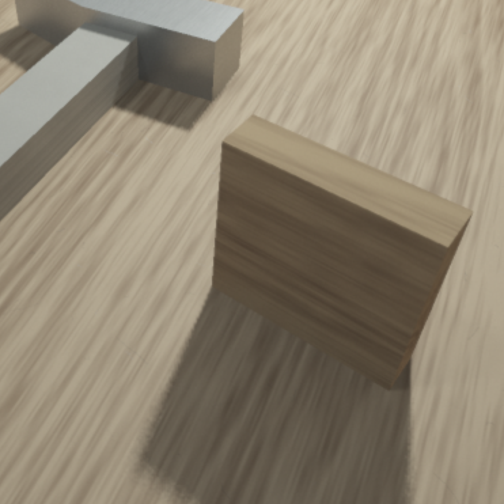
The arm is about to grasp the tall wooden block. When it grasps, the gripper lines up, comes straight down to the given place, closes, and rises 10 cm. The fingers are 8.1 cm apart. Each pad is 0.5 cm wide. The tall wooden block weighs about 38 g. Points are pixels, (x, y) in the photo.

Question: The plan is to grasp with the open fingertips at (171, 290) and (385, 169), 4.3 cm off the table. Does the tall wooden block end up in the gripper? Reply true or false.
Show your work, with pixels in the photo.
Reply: Way in: clear.
The fingers overlap it by 2.0 cm from their tips.
Width at the pads: 1.9 cm
Once gripped, the pads press on it about 10° from head-on.
Weight: about 38 g
Center of mass: (321, 254), 0.7 cm horizontally from the middle of where it's gripped
The pads can hold that.
Answer: true
